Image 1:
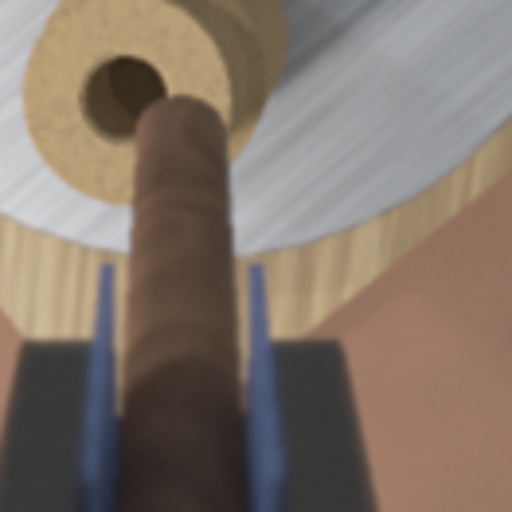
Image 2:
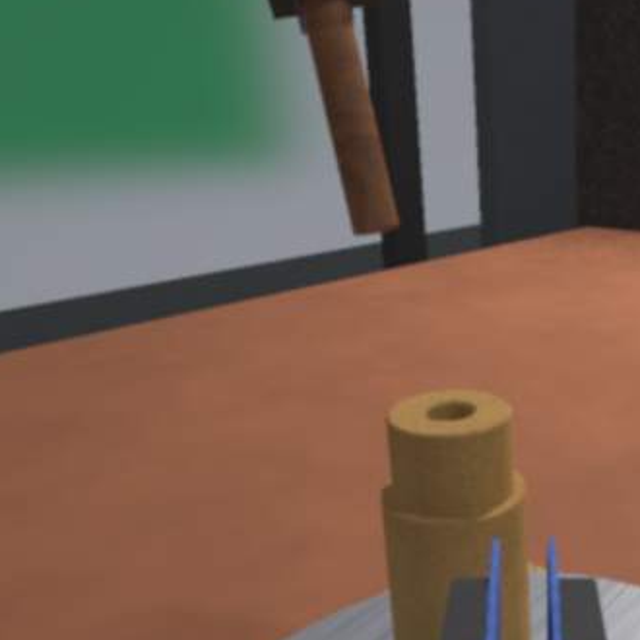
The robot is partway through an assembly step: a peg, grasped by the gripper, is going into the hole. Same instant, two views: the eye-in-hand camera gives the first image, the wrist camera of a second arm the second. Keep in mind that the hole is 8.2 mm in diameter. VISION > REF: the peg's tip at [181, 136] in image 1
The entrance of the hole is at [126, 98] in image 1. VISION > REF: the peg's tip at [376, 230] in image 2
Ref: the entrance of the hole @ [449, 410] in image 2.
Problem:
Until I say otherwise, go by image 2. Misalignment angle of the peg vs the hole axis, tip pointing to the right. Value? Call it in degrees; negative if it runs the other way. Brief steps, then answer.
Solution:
Tip at [376, 230]
30 mm back along its center line: [330, 31]
If it were straight, that would be at [358, 13]
The difference has a component of 32.3 px to the left
At about 7.11 px/mm, that's 32.3 / 7.11 = 4.5 mm
Its rear end leans asin(4.5 / 30) = 9° that way, so its tip points to the right
Answer: 9
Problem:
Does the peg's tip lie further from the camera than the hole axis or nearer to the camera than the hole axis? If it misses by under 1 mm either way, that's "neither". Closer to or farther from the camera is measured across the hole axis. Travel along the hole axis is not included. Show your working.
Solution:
Image 2: tip at [376, 230], hole at [449, 410]
Image 1: tip at [181, 136], hole at [126, 98]
Let g be the gap along the axis, d the offset away from image 2's camera, and s the offset to the right in image 2
s ≈ -9.3 mm
In image 2 it looks 27.6 mm out along the axis: 0.93 g + 0.36 d + 0.01 s = 27.6
In image 1 it looks 4.9 mm across the axis (down is positive): 0.66 d - 0.75 s = 4.9
Solving: g = 31.0 mm, d = -3.1 mm
Answer: nearer
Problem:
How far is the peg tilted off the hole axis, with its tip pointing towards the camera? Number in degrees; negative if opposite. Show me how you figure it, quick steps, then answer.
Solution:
If it were straight, the peg would be seen about 82° from end-on
It's seen about 98° from end-on
Its rear end leans 98 - 82 = 16° further from the camera, so its tip points nearer to the camera
Answer: 16
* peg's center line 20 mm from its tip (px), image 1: [181, 284]
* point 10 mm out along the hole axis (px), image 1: [107, 116]
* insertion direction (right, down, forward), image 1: [0.13, -0.02, 0.99]
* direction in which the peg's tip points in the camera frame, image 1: [0.00, -0.31, 0.95]
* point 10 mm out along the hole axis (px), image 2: [445, 353]
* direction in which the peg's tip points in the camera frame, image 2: [0.22, 0.97, 0.04]
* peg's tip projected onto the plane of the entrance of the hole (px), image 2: [392, 422]
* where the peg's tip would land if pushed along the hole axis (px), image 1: [224, 77]
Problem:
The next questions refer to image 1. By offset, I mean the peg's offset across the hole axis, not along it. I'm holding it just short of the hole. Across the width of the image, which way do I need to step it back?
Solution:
To the left.
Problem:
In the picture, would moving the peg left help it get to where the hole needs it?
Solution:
Yes
